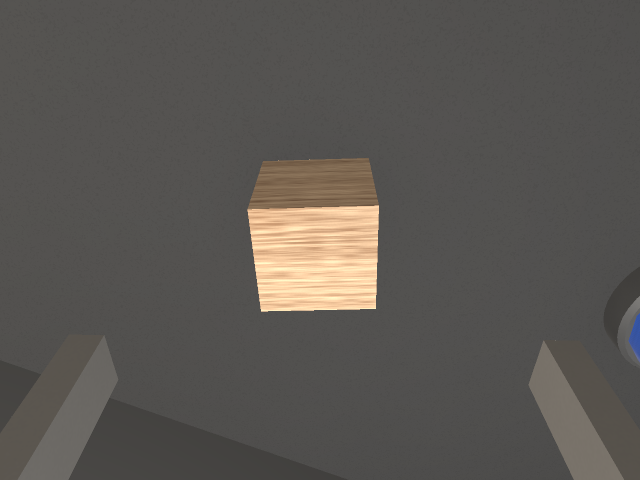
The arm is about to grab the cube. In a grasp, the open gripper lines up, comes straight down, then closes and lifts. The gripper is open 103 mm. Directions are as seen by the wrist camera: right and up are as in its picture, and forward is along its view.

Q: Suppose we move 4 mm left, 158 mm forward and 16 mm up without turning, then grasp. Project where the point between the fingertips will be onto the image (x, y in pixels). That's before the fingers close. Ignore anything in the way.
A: (315, 262)

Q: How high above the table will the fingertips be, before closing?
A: 13 mm

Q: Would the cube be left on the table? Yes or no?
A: No

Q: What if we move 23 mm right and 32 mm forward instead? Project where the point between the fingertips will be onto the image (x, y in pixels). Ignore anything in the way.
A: (394, 333)

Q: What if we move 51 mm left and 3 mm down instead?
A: (114, 373)

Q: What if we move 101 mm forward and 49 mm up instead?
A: (321, 197)

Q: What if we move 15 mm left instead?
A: (259, 360)

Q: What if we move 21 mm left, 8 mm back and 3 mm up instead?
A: (229, 357)

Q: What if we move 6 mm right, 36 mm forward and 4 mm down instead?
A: (341, 343)
